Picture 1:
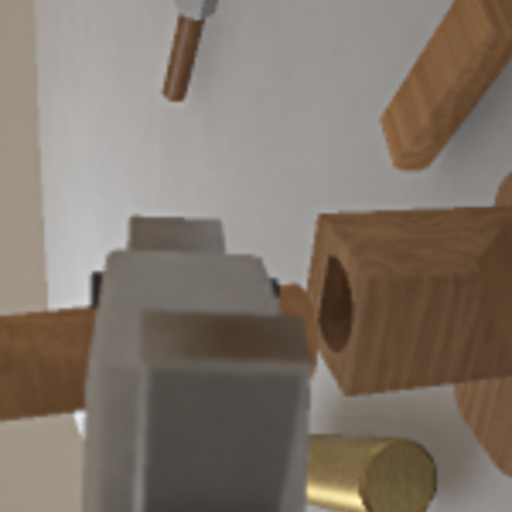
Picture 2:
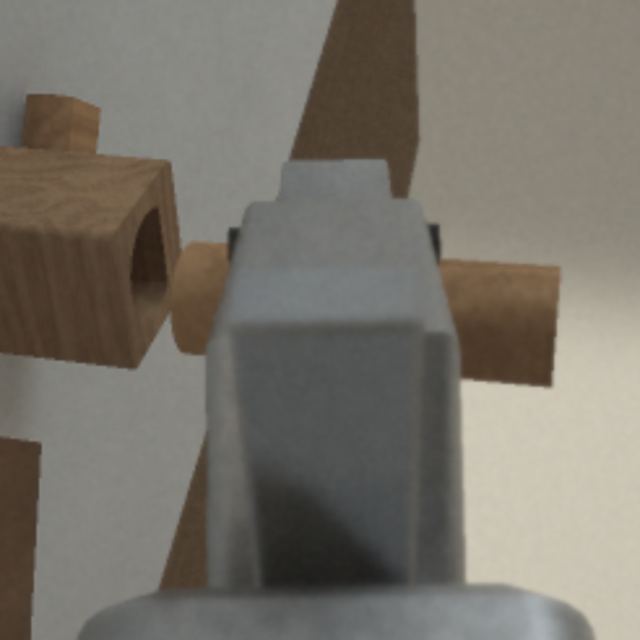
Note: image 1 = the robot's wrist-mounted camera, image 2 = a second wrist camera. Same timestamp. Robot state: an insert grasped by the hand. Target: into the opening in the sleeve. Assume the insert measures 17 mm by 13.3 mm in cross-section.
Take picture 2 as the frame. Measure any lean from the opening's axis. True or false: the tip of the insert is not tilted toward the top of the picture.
True

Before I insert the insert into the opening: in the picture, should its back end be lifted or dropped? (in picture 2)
Dropped
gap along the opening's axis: 9.0 mm
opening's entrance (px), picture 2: [152, 263]
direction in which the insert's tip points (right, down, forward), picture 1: [0.98, -0.11, 0.18]
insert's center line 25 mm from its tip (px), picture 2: [353, 310]
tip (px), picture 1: [300, 332]

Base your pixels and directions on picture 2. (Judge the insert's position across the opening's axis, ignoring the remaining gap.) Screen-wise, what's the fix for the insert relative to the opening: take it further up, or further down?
Take it further up on the screen.

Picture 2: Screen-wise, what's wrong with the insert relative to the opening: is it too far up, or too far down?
It's too far down on the screen.
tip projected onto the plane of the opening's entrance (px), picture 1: [349, 328]
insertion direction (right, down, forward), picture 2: [-0.98, -0.10, 0.19]
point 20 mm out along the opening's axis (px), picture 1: [225, 312]
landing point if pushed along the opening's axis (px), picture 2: [134, 291]
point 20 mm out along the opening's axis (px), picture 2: [274, 276]
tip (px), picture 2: [190, 297]
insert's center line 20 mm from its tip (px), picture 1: [185, 346]

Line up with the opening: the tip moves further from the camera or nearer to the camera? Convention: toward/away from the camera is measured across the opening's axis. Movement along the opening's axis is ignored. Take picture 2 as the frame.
further
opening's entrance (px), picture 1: [333, 303]
